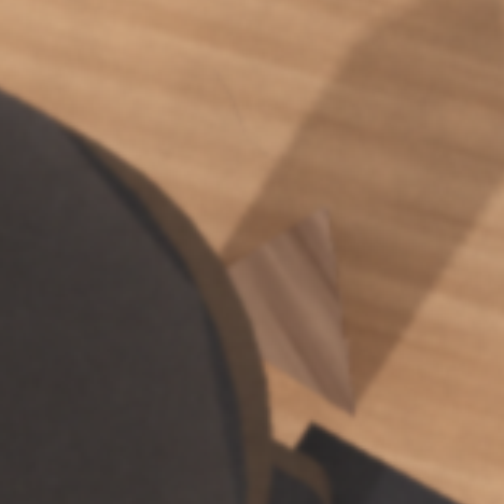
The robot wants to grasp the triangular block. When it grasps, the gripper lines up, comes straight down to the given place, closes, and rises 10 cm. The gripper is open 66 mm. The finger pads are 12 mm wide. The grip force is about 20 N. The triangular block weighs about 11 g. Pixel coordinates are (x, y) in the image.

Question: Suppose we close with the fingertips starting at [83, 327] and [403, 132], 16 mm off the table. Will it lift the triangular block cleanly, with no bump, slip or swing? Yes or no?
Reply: Yes
